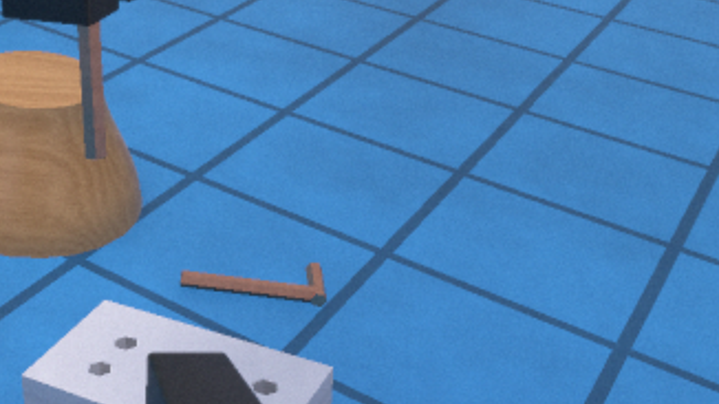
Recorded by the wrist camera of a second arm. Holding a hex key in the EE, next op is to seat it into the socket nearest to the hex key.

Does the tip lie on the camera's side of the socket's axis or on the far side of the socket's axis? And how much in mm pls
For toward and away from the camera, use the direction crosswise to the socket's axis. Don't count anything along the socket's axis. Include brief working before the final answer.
Tip at x=95, y=155, socket at x=99, y=367
Gap along the axis ≈ 41.8 mm
Pushed straight in, it lands at x=107, y=366
Its miss has a component of 1.1 px away from the camera
Scale that way ≈ 3.26 px/mm
Offset = 1.1 / 3.26 = 0.3 mm
So: far side, 0.3 mm
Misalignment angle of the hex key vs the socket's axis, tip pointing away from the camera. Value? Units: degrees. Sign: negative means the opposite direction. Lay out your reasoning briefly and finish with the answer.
If it were straight, the hex key would be seen about 66° from end-on
It's seen about 66° from end-on
Its tail end leans 66 - 66 = 0°
So: 0
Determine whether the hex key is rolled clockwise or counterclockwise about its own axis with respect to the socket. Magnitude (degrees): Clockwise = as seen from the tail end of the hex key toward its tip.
Can't tell exactly from this view: somewhere between 18° clockwise and 21° counterclockwise. I'd look again from closer, or from another side.
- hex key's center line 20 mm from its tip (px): x=89, y=38
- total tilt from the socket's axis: 0°
